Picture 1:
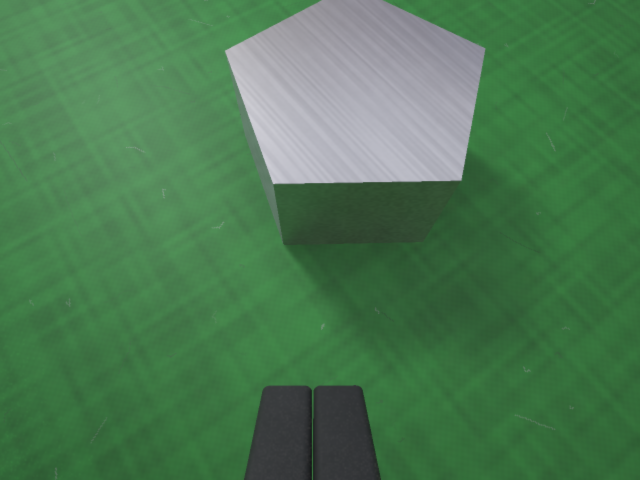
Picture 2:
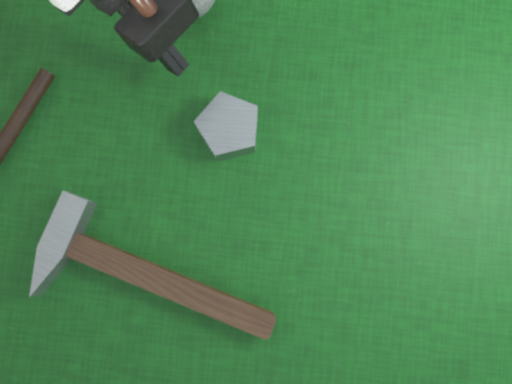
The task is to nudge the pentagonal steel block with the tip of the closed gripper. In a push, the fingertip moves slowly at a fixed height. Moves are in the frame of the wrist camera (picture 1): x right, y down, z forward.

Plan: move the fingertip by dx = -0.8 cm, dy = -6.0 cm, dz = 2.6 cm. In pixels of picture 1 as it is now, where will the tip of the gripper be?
(278, 132)

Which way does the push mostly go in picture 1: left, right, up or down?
up

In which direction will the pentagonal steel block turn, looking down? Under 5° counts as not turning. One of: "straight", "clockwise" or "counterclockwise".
clockwise
